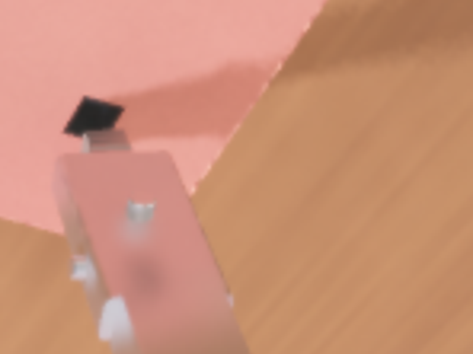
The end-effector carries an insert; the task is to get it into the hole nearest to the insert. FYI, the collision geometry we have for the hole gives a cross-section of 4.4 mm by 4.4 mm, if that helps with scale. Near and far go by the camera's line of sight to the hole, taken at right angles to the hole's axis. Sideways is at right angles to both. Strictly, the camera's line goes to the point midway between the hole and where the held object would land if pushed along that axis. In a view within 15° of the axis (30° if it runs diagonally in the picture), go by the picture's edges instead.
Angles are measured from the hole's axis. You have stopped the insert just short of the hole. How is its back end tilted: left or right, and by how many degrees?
Right, 2.8°

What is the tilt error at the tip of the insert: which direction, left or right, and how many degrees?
Left, 2.8°

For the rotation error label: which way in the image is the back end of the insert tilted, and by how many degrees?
Right, 2.8°

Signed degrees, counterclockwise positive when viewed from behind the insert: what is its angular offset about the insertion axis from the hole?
+19.0

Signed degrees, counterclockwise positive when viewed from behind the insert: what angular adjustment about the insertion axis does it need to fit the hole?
-19.0

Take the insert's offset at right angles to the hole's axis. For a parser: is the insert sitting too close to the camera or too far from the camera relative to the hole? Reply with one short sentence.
It is too far from the camera.

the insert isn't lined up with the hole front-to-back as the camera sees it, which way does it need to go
forward, toward the camera

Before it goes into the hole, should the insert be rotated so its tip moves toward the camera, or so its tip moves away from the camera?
It should be rotated so its tip moves toward the camera.

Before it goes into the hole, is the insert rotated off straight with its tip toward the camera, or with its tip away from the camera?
It's rotated with its tip away from the camera.

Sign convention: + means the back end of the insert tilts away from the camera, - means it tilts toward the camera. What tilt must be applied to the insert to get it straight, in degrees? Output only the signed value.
+1.7
